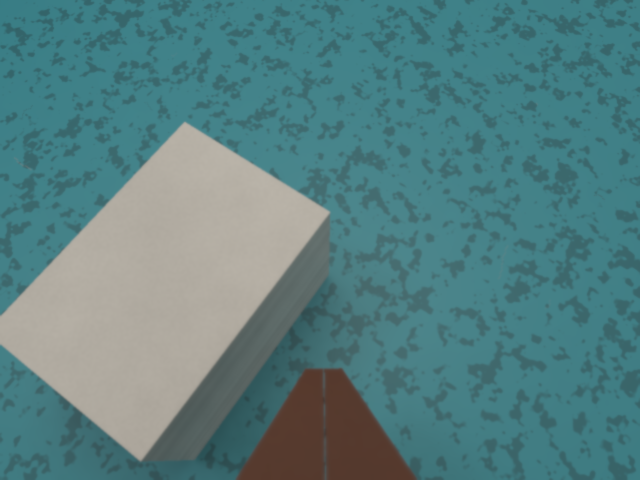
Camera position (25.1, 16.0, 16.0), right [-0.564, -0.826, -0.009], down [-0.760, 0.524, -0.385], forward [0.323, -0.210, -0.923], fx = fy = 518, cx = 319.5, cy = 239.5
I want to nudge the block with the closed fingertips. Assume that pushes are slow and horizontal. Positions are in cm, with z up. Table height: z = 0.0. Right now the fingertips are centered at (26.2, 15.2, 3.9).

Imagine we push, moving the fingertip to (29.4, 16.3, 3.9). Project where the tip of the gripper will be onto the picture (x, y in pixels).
(212, 305)

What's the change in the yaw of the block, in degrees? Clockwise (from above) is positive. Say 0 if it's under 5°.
0

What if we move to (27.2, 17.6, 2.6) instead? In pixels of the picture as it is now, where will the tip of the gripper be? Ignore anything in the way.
(223, 421)

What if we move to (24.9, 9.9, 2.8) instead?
(523, 319)
